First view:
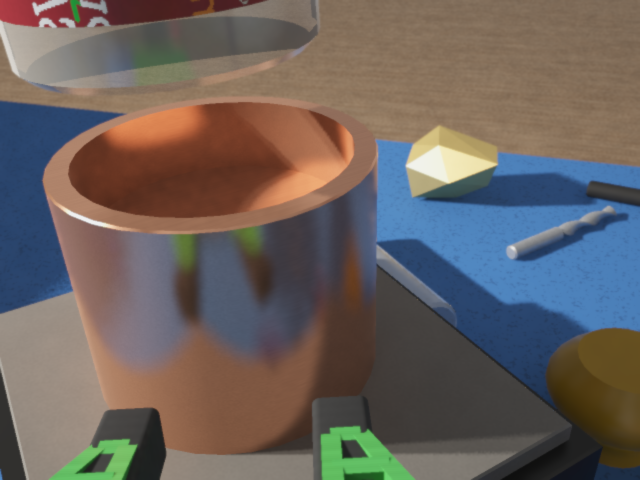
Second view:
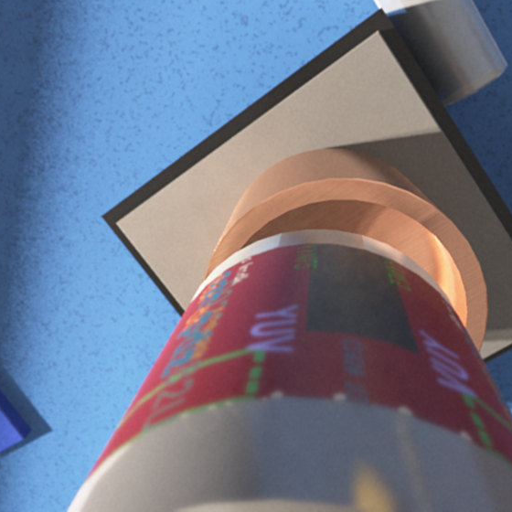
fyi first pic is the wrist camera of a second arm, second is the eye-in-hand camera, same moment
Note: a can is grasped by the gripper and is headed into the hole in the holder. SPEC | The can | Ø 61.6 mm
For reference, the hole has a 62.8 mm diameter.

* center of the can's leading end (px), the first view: [172, 49]
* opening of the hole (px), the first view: [214, 149]
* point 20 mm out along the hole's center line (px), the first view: [203, 60]
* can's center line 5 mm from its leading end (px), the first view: [167, 24]
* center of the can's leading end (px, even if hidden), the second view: [318, 362]
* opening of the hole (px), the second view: [339, 319]
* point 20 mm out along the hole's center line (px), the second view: [345, 356]
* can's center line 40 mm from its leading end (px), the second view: [315, 491]
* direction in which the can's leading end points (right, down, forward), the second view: [0.14, -0.28, 0.95]
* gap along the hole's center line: 22 mm
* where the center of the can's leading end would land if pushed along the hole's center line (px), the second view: [315, 319]
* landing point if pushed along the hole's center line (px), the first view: [187, 149]

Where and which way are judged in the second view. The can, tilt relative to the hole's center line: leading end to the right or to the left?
right

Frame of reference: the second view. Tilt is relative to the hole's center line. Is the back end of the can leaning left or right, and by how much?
Left, 2°

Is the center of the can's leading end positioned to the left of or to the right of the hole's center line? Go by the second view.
left

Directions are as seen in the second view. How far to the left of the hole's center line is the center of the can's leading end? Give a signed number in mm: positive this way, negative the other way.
6

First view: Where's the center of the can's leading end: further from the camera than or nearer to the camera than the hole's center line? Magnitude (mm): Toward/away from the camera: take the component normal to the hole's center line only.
further, 2 mm

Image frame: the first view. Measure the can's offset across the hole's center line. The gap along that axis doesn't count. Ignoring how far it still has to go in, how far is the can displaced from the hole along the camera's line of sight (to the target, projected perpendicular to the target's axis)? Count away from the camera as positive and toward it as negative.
+2 mm

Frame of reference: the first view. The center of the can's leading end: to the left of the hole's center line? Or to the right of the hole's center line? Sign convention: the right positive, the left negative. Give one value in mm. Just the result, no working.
-6

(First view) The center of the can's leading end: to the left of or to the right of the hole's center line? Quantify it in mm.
left, 6 mm
